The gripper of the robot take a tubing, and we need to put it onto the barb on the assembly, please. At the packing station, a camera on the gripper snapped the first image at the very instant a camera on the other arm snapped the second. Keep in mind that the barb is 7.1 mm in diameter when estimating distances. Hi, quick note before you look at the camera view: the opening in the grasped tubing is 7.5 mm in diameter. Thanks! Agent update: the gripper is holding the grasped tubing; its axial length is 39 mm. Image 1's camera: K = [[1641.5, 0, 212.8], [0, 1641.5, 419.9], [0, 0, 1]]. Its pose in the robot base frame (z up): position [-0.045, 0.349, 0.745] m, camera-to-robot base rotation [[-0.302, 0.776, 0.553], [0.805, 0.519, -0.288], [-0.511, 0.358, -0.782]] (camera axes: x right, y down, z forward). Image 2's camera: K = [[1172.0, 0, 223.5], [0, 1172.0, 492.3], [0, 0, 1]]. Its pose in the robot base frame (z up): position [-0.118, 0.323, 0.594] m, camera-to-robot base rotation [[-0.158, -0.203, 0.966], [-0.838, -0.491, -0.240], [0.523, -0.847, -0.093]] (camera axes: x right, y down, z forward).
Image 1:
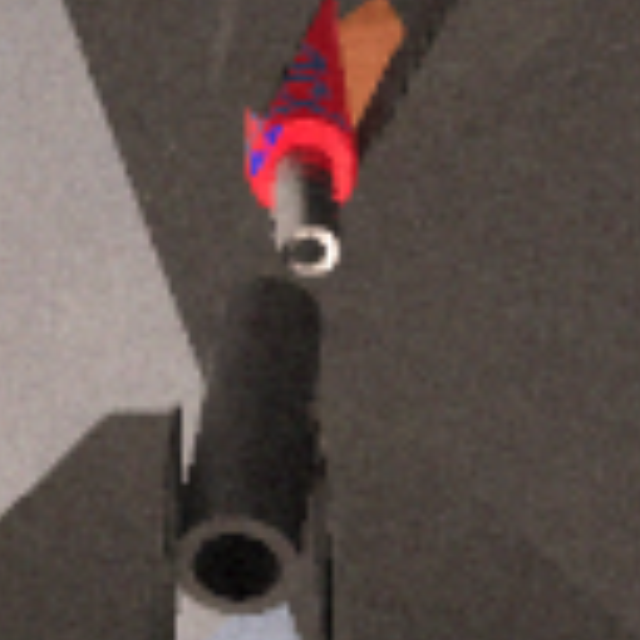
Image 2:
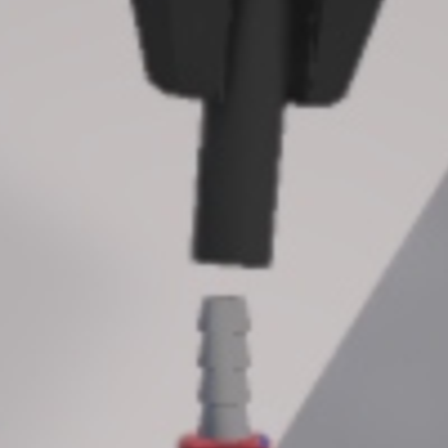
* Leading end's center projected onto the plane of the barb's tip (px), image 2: [230, 294]
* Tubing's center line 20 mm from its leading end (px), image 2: [243, 109]
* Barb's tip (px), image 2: [224, 297]
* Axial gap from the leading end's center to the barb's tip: 3.8 mm
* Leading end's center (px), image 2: [230, 265]
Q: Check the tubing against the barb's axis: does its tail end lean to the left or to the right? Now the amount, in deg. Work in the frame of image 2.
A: 5 degrees right
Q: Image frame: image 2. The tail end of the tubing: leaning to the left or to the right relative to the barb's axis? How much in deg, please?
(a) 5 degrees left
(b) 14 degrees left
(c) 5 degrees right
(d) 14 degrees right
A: c
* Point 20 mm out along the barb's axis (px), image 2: [224, 133]
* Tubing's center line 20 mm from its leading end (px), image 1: [255, 433]
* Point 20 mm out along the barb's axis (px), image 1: [318, 357]
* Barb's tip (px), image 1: [309, 251]
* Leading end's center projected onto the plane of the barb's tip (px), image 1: [269, 301]
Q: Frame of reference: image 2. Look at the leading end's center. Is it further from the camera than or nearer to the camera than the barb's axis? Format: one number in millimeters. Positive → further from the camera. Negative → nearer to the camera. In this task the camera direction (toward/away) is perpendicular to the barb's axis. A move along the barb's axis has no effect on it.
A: 7.2
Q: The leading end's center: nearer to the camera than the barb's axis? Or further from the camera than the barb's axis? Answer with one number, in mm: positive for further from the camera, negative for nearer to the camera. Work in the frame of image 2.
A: 7.2
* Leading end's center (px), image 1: [270, 321]
